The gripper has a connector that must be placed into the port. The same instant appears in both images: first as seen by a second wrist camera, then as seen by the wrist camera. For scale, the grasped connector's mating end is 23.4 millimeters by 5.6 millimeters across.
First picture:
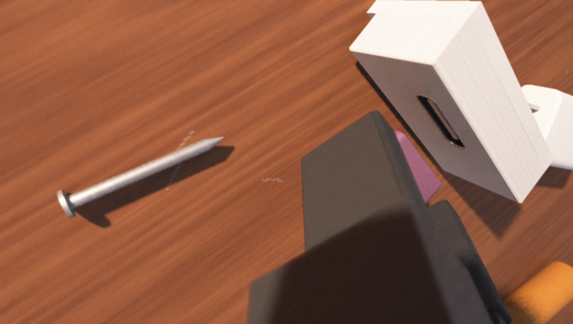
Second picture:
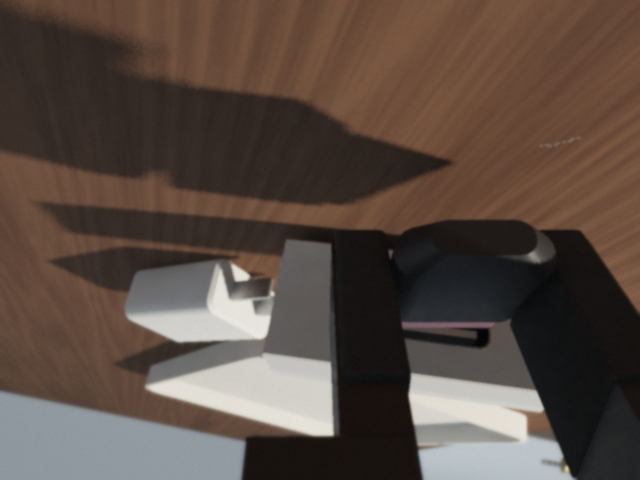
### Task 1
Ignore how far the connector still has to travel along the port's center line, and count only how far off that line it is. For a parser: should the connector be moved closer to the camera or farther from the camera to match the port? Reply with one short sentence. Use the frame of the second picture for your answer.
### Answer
It should be moved farther from the camera.
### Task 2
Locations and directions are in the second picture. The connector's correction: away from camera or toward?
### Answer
Away from the camera.
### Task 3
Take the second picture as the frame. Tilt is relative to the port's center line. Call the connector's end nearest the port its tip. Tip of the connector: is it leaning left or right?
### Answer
Left.
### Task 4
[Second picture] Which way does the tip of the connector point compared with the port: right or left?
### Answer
Left
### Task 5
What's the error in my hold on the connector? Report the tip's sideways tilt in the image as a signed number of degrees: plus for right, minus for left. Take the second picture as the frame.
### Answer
-5°
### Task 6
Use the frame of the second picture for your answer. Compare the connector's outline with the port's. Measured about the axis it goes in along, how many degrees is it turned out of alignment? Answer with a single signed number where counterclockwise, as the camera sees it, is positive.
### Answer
+9 degrees
